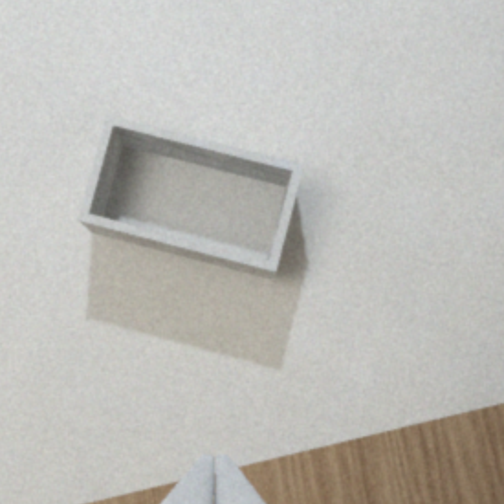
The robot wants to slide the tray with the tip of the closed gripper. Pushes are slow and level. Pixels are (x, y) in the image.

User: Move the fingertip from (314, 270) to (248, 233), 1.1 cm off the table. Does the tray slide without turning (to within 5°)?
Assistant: Yes.
